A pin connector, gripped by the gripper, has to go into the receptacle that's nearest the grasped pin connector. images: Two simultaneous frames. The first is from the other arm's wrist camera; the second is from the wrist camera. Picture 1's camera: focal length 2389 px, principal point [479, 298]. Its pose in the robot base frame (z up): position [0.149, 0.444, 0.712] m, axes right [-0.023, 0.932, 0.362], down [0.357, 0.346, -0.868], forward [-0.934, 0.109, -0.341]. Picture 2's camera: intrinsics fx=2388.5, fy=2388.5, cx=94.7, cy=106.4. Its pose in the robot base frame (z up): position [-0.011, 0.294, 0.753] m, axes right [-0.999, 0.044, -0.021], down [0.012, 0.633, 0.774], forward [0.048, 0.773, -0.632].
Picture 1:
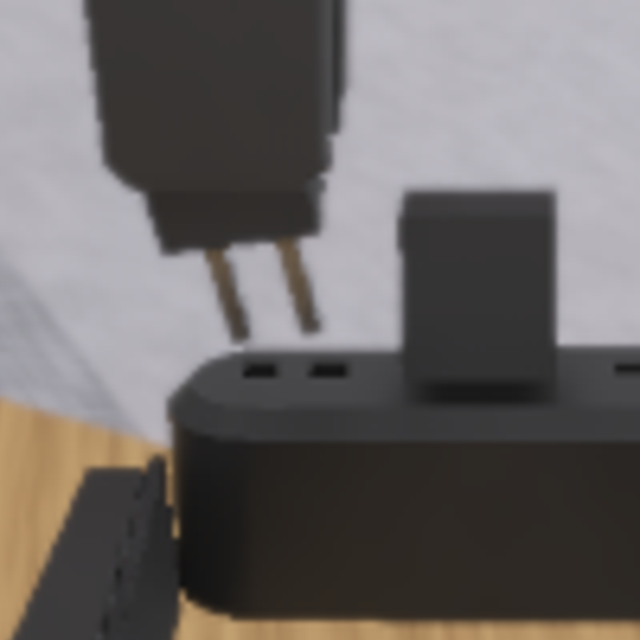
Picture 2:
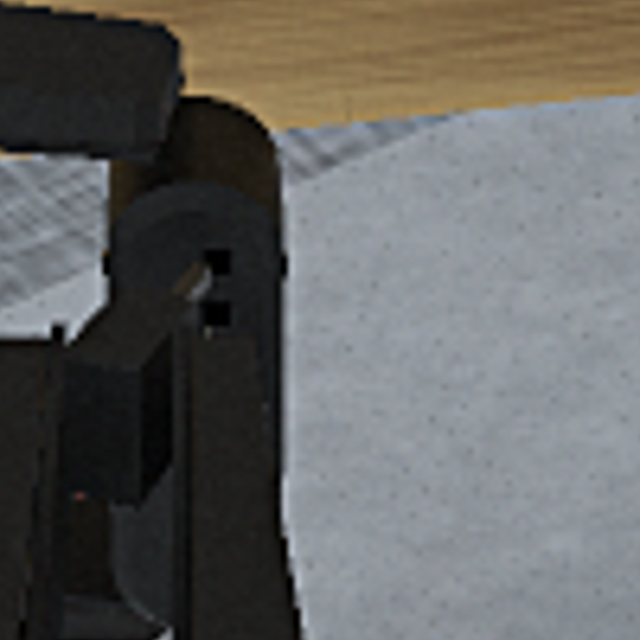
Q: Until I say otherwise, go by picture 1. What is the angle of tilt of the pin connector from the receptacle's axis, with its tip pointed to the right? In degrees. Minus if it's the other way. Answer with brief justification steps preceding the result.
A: Tip at [277, 332]
10 mm back along its center line: [246, 224]
If it were straight, that would be at [271, 200]
The difference has a component of 26.1 px to the left
At about 14.35 px/mm, that's 26.1 / 14.35 = 1.8 mm
Its back end leans asin(1.8 / 10) = 10° that way, so its tip points to the right
Final answer: 10
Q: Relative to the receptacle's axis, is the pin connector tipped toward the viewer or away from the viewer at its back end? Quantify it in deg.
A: 18 degrees toward
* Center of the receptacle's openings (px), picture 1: [294, 368]
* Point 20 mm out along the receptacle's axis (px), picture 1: [282, 104]
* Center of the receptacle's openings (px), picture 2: [214, 290]
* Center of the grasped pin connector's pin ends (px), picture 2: [202, 303]
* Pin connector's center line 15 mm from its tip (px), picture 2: [136, 384]
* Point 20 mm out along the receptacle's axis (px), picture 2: [217, 441]
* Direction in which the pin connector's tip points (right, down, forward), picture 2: [0.36, -0.33, 0.88]
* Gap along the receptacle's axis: 3.2 mm
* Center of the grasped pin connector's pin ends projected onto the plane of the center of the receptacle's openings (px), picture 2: [201, 280]
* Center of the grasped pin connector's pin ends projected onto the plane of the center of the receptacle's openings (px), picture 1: [279, 373]
